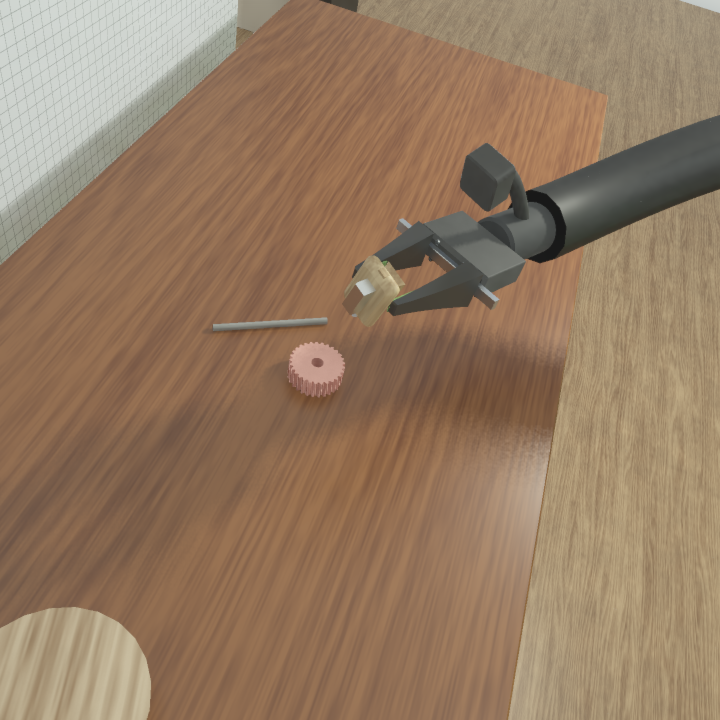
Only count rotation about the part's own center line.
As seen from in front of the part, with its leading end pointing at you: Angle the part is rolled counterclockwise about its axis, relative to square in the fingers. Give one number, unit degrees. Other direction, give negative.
-16

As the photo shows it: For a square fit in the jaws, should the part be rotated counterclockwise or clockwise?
counterclockwise

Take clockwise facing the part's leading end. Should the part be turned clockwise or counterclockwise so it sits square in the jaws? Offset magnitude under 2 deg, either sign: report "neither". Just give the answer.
counterclockwise

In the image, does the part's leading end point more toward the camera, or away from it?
toward

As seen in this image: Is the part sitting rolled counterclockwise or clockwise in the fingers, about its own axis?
clockwise
